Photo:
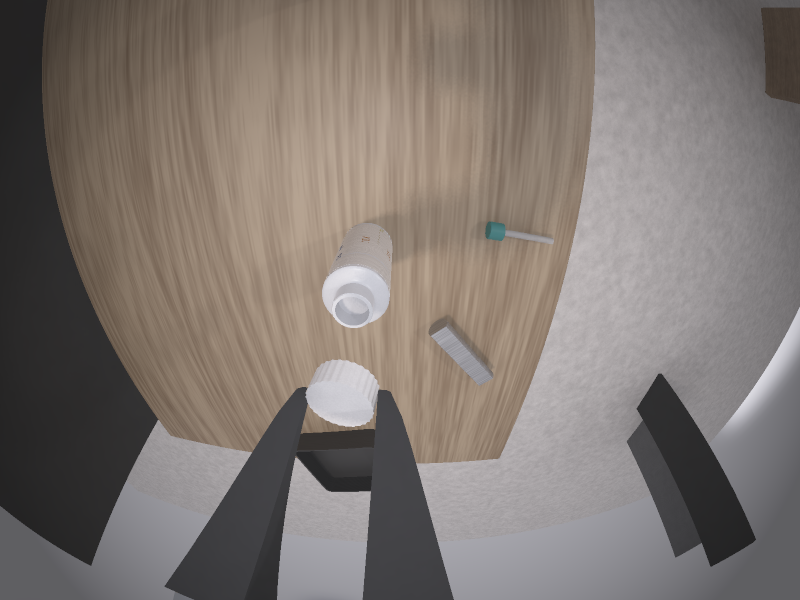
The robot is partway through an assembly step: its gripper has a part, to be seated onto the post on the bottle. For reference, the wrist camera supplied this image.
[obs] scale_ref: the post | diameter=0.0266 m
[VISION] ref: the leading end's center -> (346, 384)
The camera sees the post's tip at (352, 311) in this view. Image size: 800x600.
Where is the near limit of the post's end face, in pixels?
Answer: (355, 294)

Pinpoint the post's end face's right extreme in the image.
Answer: (371, 315)

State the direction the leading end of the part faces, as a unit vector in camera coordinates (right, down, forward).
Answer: [0.14, -0.52, 0.84]

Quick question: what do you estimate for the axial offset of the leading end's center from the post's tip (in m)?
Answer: 0.0580

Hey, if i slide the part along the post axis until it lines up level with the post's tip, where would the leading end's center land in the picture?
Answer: (358, 316)

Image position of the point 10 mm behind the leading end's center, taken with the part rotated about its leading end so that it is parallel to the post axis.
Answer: (344, 399)

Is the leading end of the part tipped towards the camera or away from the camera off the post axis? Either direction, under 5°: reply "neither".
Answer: neither

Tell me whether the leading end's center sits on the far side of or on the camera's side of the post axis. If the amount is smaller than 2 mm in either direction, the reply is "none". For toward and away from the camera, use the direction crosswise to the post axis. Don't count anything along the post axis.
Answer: Far side

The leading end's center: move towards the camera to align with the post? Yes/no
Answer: Yes

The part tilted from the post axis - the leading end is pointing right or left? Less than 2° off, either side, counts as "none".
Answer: Right

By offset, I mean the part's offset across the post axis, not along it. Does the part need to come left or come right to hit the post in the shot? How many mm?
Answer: Left, 4.9 mm

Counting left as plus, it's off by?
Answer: -4.9 mm
